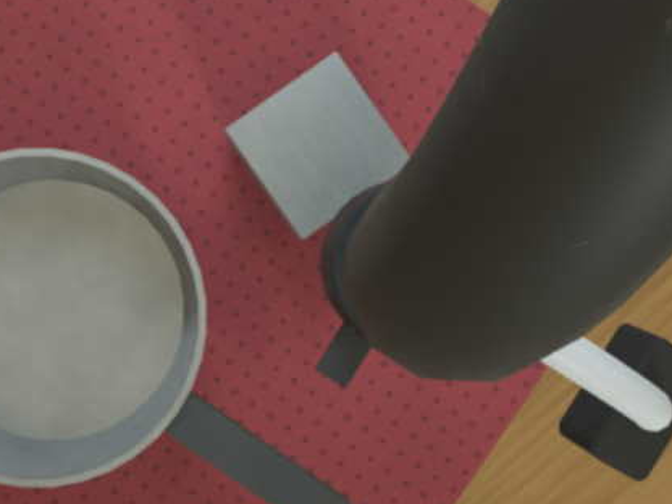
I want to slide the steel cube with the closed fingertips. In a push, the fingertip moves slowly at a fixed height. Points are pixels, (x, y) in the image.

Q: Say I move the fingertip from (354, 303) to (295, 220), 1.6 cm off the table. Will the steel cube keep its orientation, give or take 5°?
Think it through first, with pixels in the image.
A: In the image, it goes mostly up.
The center of mass is at (315, 149).
The push's line passes left of the center of mass.
Pushing up, left of the center of mass, turns it clockwise.
Answer: No.
